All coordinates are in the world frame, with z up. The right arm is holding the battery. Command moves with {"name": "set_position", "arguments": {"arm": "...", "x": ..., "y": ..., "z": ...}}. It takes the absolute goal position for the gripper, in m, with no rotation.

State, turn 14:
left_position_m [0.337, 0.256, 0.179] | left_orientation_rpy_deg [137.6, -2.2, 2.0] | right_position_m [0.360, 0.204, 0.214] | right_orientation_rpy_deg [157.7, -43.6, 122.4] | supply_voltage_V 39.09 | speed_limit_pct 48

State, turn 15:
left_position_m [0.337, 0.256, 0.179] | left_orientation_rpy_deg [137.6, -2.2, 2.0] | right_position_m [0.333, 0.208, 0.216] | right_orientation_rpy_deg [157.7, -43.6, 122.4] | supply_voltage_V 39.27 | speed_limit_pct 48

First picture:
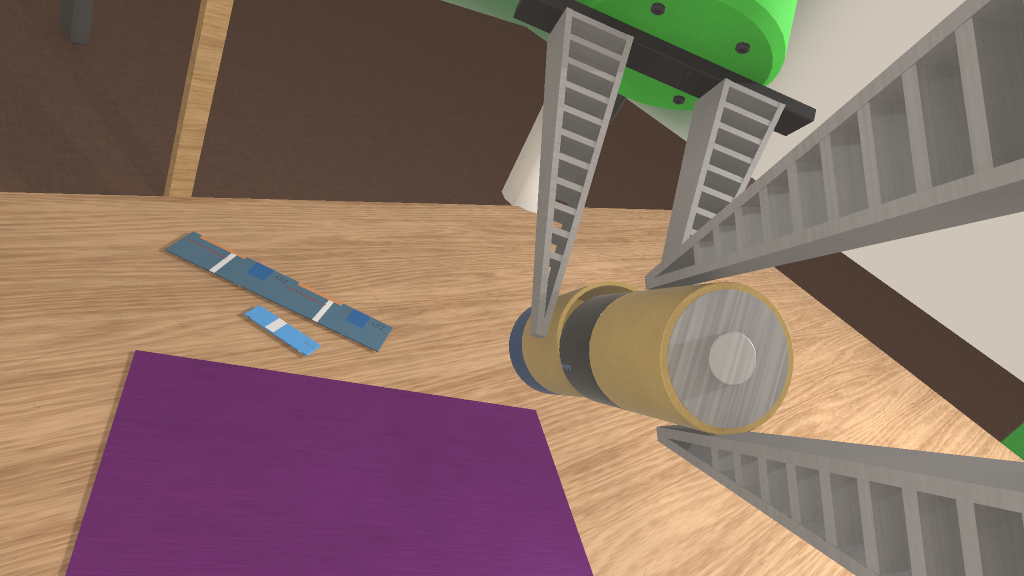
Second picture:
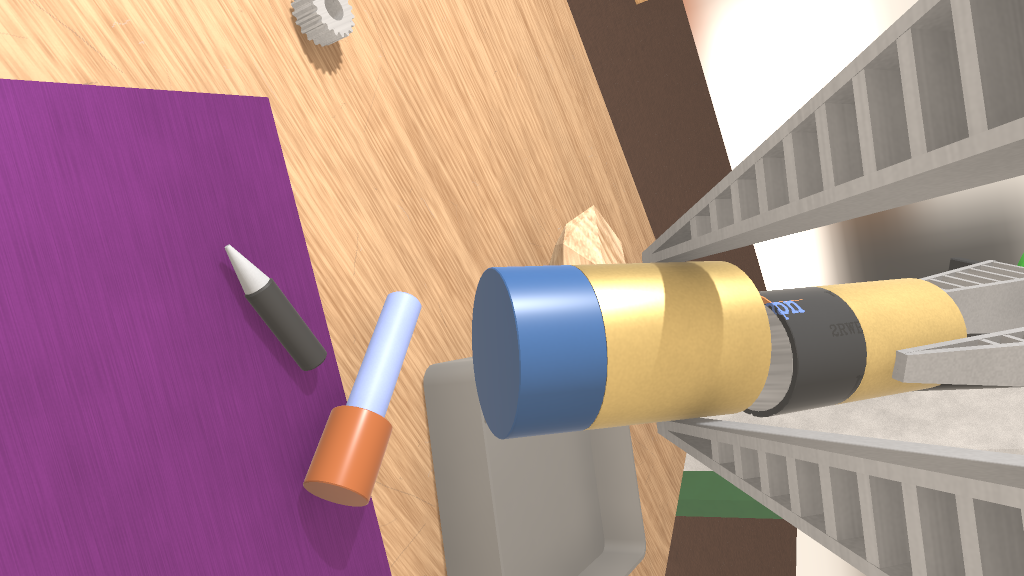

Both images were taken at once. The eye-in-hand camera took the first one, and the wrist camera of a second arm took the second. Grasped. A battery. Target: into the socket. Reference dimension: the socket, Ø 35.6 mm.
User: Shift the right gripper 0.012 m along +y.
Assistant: {"name": "set_position", "arguments": {"arm": "right", "x": 0.333, "y": 0.220, "z": 0.216}}
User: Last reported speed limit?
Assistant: 48%
